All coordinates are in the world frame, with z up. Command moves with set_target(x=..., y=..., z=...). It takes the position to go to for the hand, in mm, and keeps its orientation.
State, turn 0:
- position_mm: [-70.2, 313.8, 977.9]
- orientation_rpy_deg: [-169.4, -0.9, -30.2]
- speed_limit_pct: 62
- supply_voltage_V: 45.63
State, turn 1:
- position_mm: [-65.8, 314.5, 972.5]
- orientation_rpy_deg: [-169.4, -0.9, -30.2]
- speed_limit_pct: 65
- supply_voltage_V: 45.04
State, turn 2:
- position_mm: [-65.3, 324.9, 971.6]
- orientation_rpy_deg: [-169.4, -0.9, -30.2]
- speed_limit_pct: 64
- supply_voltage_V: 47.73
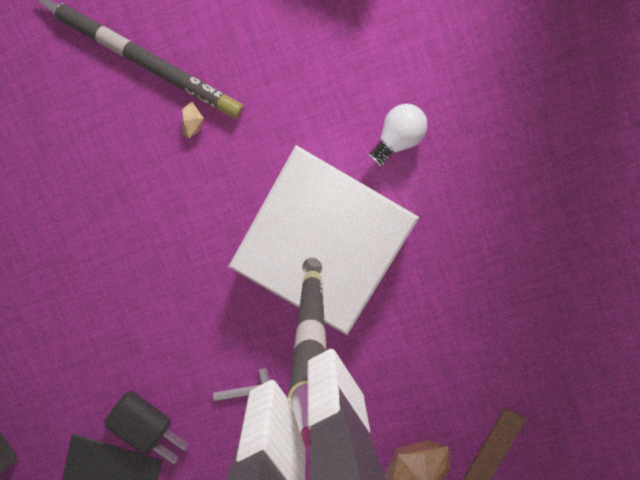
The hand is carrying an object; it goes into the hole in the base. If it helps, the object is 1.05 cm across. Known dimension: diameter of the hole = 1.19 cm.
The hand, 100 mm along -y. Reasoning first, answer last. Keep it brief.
Now at [-65.3, 324.9, 971.6]
Move by [0.0, -100.0, 0.0]
x: -65.3 + 0.0 = -65.3
y: 324.9 - 100.0 = 224.9
z: 971.6 + 0.0 = 971.6
Answer: set_target(x=-65.3, y=224.9, z=971.6)

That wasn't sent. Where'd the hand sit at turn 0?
[-70.2, 313.8, 977.9]
